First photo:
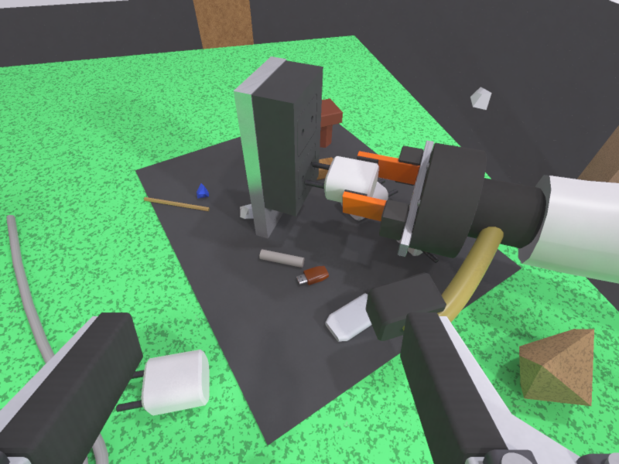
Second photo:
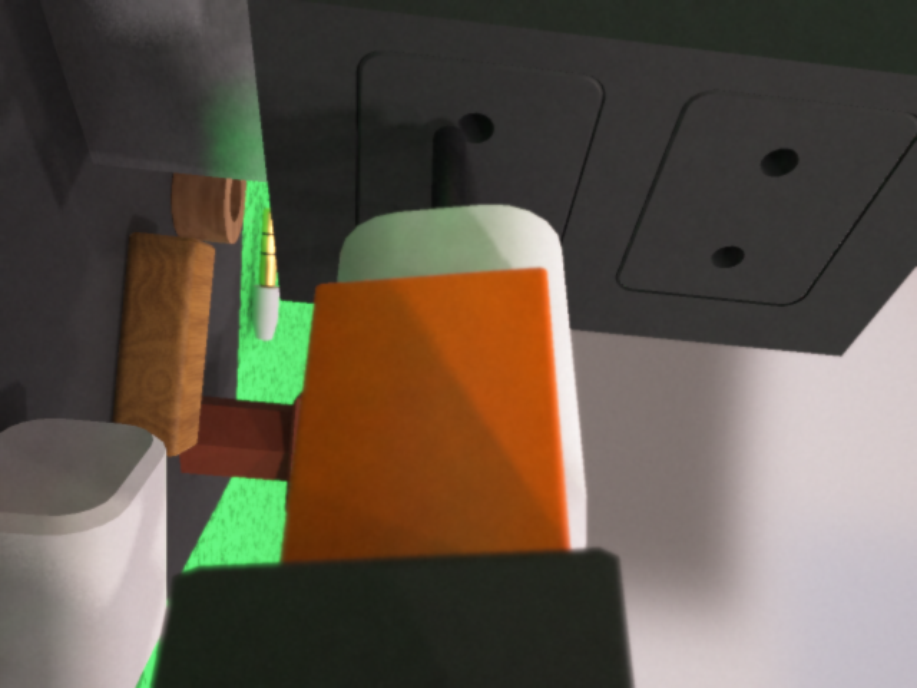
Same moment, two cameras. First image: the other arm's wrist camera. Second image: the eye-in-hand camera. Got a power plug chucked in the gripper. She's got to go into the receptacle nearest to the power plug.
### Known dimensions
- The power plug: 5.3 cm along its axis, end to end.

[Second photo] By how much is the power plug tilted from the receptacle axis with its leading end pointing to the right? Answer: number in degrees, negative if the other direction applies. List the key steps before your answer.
Leading end at [458, 190]
10 mm back along its center line: [458, 242]
If it were straight, that would be at [454, 242]
The difference has a component of 3.3 px to the right
At about 7.53 px/mm, that's 3.3 / 7.53 = 0.4 mm
Its back end leans asin(0.4 / 10) = 2° that way, so its leading end points to the left
So: -2

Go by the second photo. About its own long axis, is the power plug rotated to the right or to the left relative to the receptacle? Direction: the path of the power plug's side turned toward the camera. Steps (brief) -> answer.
Across its leading end, its midline runs from [443, 191] to [473, 188]
Matched to the receptacle, that would run from [443, 188] to [473, 191]
So it's rolled about 13° to the left
So: left

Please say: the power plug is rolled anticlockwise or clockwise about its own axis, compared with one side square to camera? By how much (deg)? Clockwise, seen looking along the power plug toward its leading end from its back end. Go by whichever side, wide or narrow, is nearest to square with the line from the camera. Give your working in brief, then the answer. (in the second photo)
Across its leading end, its midline runs from [443, 191] to [473, 188]
Square to the camera, that would run from [443, 190] to [473, 190]
So it's rolled about 7° anticlockwise
So: 7° anticlockwise

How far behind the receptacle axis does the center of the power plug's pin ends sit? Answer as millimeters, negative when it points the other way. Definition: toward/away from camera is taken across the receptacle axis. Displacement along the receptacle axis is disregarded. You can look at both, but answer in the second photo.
-0.1

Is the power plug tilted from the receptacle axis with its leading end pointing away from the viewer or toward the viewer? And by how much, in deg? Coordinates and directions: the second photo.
0°

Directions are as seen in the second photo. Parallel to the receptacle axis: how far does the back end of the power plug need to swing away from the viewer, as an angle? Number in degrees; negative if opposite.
0
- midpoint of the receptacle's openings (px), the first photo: [306, 171]
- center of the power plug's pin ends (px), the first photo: [309, 173]
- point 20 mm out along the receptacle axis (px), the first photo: [330, 177]
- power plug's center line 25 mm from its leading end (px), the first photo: [338, 179]
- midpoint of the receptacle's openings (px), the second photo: [467, 181]
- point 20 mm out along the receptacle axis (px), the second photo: [461, 290]
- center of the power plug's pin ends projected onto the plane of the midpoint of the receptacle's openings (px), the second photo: [458, 181]
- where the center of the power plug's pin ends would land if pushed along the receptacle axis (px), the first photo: [306, 172]
